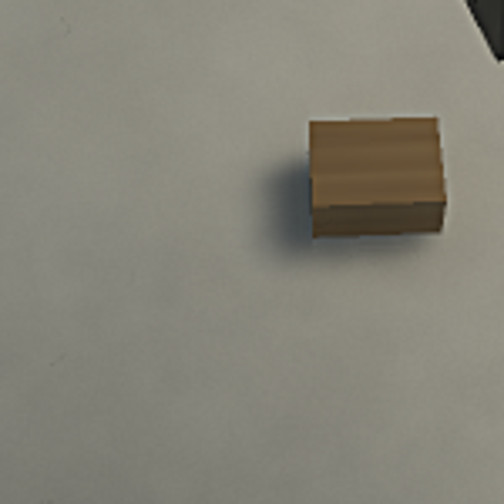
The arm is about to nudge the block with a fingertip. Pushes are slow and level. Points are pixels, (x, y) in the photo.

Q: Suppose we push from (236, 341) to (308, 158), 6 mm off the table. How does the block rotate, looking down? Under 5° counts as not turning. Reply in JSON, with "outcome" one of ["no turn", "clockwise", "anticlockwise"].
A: {"outcome": "clockwise"}
